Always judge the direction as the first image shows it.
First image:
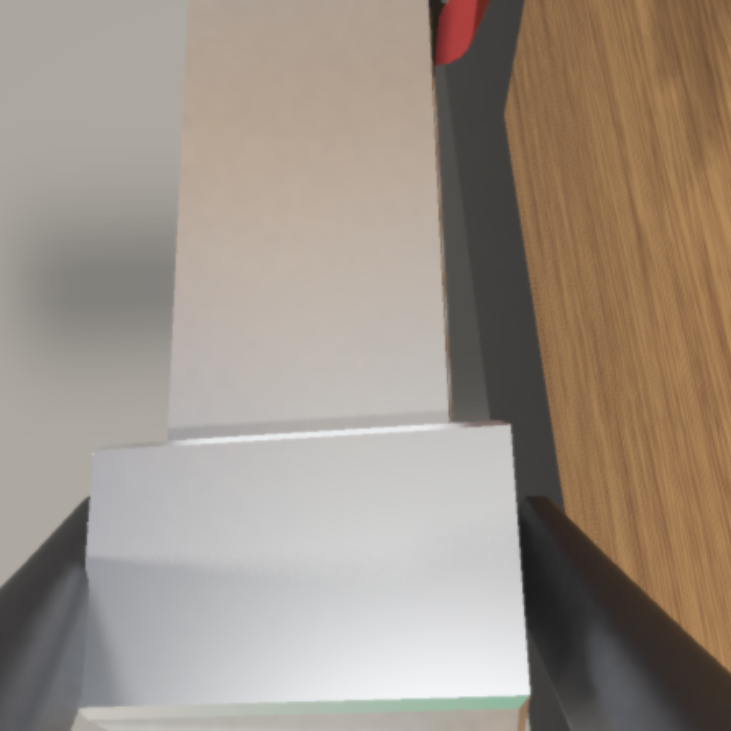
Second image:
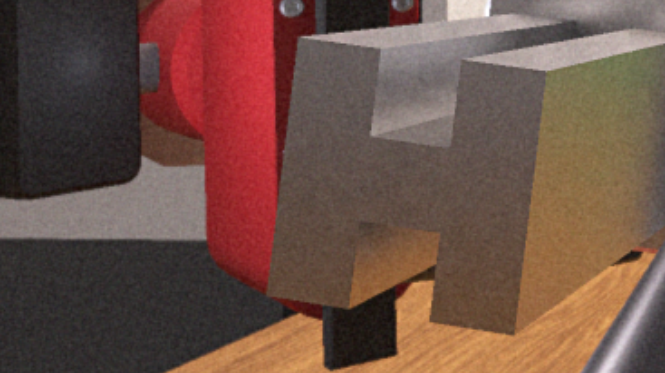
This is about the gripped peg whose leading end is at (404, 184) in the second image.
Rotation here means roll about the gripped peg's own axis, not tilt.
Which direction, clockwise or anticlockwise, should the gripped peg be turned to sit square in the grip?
Clockwise
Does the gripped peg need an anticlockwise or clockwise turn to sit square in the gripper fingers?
Clockwise
